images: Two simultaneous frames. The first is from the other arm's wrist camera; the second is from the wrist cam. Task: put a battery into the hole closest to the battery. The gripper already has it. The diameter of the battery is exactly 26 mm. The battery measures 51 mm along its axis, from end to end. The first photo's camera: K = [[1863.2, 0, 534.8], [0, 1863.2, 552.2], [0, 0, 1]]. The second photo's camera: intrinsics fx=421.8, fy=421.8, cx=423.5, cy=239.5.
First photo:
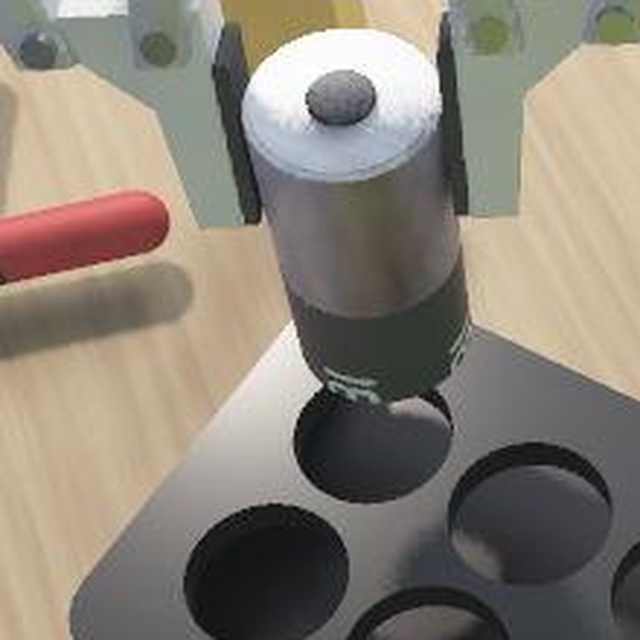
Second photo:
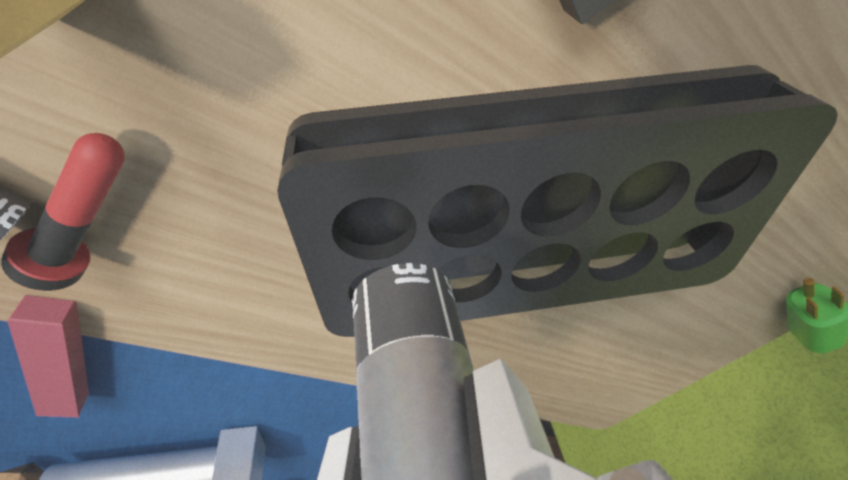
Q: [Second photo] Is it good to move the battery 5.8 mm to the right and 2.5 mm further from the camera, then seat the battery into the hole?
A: No. That move goes the wrong way. Shift the battery 5.8 mm to the left and 2.5 mm further from the camera. Then slide it straight in.
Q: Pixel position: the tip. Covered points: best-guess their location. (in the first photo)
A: (385, 332)
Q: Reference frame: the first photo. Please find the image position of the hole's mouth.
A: (373, 434)
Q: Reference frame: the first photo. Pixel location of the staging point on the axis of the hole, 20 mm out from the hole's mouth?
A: (354, 365)
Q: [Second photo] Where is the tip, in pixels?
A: (402, 297)
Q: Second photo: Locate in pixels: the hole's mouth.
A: (374, 230)
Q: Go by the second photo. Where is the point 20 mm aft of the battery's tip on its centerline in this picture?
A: (413, 364)
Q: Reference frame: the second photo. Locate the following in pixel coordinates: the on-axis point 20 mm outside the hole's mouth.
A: (379, 278)
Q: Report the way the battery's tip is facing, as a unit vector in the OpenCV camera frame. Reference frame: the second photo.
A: [-0.16, -0.67, 0.72]
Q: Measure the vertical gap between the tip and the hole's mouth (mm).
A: 29.7 mm
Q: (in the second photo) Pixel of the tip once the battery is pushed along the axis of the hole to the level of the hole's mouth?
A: (392, 222)
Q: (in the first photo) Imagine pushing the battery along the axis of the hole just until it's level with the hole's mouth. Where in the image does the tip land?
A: (410, 438)
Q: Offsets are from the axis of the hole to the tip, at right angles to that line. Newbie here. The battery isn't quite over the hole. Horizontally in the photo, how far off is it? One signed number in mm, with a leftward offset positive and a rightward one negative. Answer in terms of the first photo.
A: -5.8 mm
